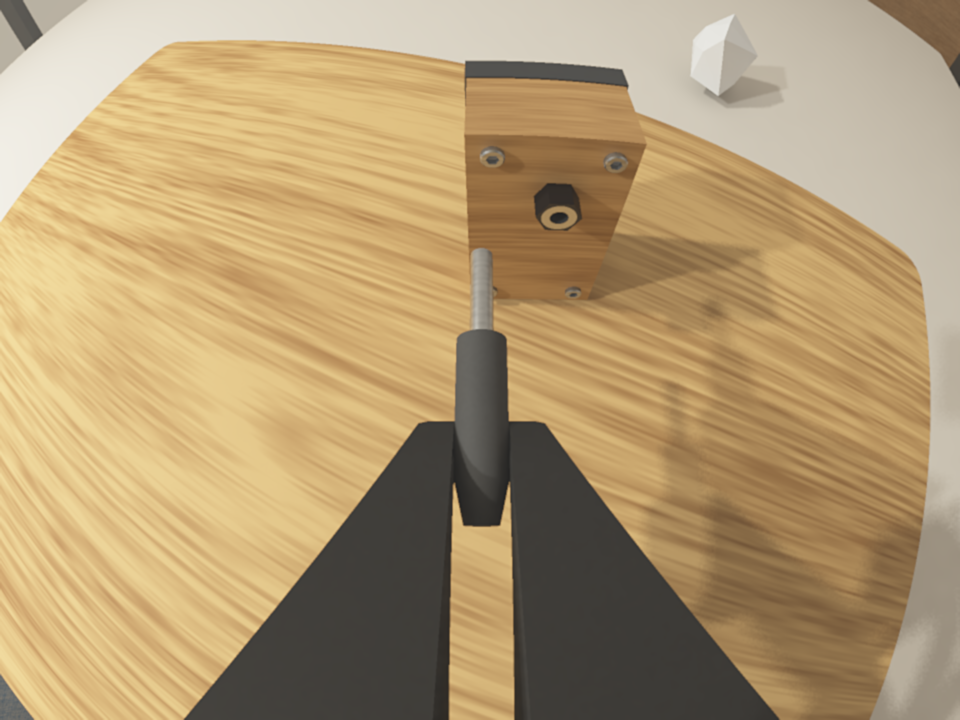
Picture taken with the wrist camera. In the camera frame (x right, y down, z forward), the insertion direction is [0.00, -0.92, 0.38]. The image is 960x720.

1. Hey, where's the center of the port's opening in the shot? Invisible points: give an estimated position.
[559, 217]

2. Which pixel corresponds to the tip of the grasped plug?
[481, 252]

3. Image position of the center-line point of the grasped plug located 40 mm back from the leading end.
[481, 475]

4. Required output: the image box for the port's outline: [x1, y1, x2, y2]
[549, 211, 568, 223]

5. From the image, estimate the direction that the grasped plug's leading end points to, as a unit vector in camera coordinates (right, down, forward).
[0.00, -0.91, 0.41]

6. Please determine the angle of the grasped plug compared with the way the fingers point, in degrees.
25.2°

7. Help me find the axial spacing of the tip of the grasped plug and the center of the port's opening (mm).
14.9 mm

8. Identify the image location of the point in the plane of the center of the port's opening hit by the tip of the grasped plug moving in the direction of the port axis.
[481, 193]

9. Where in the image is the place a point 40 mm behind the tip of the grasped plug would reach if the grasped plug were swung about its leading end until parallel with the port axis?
[481, 476]

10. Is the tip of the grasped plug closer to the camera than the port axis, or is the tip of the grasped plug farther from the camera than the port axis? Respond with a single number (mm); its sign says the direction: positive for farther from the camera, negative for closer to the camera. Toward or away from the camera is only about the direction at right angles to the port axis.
-9.2

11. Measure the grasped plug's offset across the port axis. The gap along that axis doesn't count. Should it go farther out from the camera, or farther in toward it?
Farther out from the camera, 9.2 mm.

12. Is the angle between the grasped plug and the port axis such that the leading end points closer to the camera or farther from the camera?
Farther

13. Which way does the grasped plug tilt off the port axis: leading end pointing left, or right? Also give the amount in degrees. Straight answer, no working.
Left, 0.3°

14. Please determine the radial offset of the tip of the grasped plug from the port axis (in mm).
18.2 mm
